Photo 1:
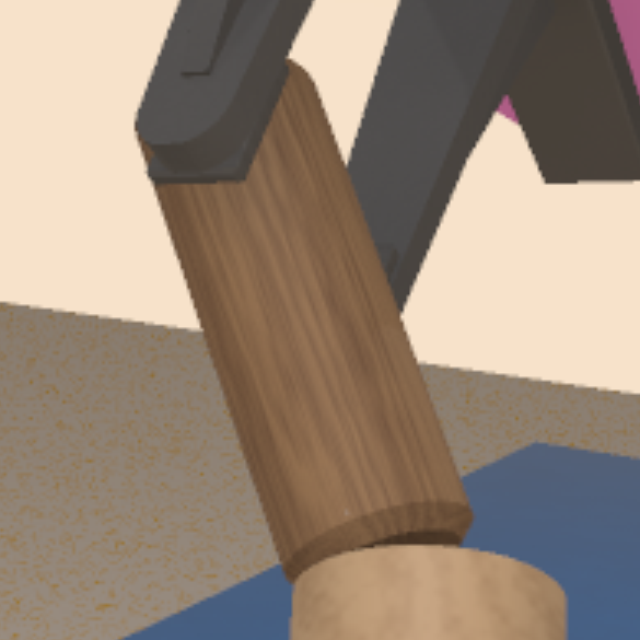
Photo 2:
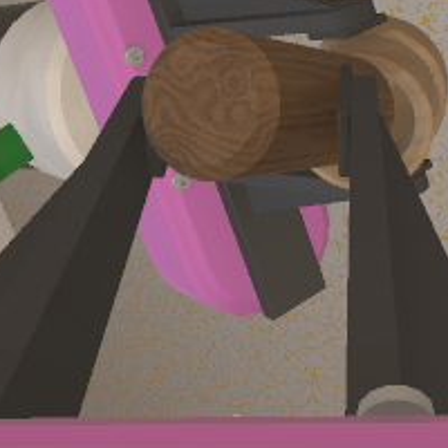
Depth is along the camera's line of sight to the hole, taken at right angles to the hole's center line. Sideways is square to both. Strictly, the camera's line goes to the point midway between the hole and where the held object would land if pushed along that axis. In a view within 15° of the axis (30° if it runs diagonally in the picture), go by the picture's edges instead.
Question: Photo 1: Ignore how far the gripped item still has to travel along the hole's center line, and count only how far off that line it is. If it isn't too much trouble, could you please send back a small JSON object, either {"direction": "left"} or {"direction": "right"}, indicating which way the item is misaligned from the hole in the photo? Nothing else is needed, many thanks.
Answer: {"direction": "left"}
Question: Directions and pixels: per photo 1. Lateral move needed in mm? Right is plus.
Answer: 4.4 mm
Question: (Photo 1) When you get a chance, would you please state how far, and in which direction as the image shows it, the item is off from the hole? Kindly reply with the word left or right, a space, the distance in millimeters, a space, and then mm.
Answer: left 4.4 mm
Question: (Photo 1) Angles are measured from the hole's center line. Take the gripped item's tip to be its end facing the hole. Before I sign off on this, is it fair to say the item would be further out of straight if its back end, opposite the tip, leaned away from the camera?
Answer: No
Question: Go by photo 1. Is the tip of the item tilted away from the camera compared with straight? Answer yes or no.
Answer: yes
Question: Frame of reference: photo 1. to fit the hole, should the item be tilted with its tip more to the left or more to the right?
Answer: left
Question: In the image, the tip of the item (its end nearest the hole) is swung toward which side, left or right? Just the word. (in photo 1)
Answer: right
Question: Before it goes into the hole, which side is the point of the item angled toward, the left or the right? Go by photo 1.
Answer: It's angled toward the right.
